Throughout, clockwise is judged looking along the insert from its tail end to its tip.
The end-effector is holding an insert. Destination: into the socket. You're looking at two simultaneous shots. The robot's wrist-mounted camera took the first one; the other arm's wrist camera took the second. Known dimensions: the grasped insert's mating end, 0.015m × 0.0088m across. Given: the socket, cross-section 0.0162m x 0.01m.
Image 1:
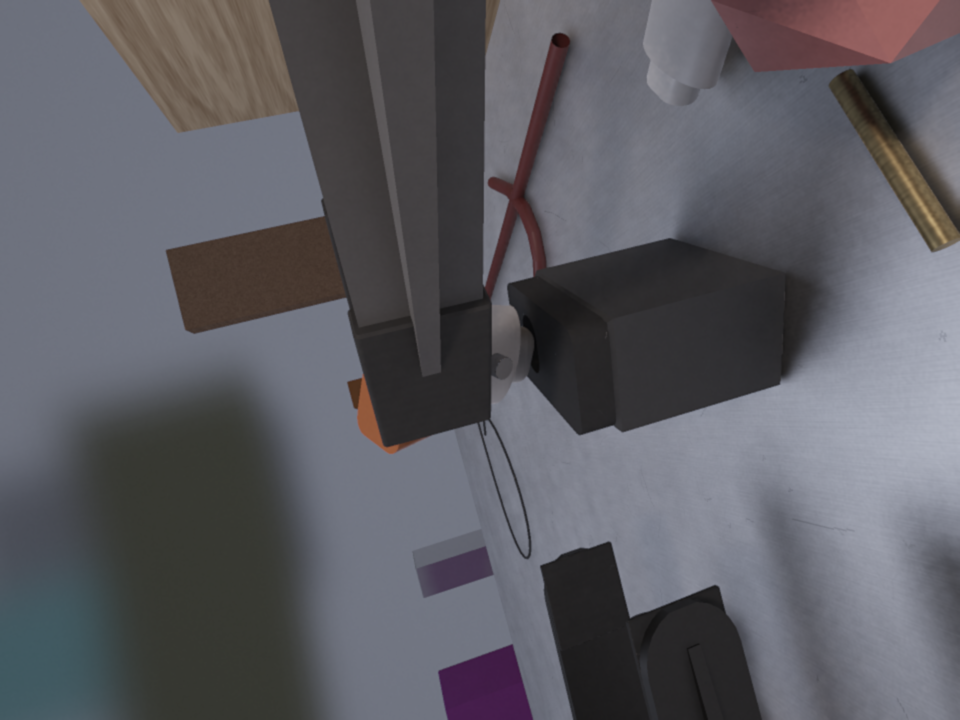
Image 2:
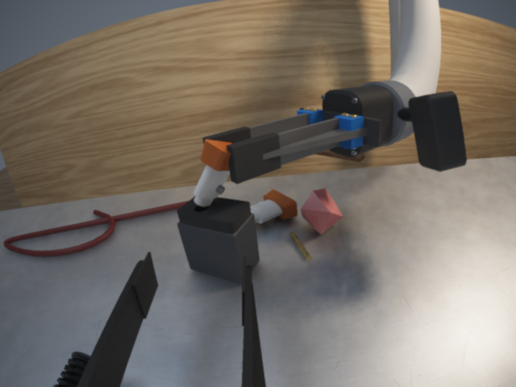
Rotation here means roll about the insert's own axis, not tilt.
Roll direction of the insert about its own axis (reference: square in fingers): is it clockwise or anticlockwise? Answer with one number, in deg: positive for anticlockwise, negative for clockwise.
31
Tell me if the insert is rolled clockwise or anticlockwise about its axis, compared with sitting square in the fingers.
anticlockwise
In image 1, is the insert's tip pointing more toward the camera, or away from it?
away
